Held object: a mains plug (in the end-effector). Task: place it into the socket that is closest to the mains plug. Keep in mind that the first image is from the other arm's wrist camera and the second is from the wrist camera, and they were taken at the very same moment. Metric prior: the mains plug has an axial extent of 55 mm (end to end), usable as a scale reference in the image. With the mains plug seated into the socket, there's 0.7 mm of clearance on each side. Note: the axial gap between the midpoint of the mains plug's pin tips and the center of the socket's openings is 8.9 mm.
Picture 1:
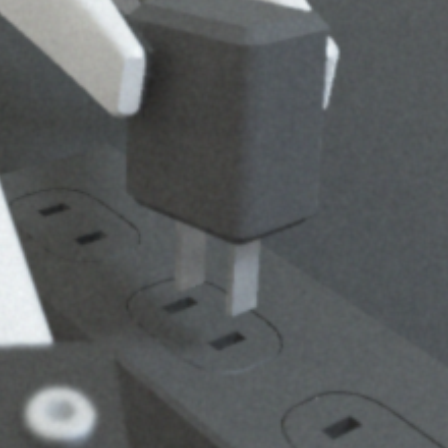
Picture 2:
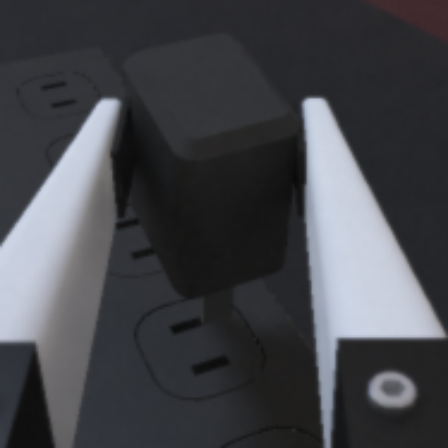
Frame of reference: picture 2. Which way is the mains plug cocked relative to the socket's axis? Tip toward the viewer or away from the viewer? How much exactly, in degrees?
10° away
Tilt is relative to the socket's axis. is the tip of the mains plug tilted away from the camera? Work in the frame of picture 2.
yes
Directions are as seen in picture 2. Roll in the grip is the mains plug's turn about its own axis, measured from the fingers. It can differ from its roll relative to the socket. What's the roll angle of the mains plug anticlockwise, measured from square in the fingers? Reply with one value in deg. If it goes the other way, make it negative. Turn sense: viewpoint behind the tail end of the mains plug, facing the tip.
25
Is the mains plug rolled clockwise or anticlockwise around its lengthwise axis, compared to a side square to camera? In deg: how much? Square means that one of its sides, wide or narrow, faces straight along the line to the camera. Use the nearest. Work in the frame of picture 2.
24° anticlockwise
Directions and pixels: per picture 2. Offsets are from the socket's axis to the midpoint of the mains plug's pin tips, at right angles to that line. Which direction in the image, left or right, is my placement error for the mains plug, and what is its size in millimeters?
Right, 1.5 mm
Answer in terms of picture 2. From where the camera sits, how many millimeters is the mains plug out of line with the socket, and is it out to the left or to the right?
1.5 mm, to the right
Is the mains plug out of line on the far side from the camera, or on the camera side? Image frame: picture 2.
On the far side from the camera, 4.9 mm.
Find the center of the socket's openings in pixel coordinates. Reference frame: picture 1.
(203, 322)
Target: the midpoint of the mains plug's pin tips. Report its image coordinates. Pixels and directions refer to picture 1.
(214, 299)
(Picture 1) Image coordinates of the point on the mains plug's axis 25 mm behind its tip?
(220, 170)
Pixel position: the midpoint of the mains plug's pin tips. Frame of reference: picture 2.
(204, 295)
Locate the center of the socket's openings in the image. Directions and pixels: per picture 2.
(199, 344)
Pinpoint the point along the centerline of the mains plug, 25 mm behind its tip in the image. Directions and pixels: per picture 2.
(206, 209)
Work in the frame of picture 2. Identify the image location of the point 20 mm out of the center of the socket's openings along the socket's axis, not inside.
(195, 268)
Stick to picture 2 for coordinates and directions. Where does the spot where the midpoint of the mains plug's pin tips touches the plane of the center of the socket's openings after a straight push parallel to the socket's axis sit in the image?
(205, 327)
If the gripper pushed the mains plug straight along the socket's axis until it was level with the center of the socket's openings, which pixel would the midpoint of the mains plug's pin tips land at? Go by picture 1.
(206, 339)
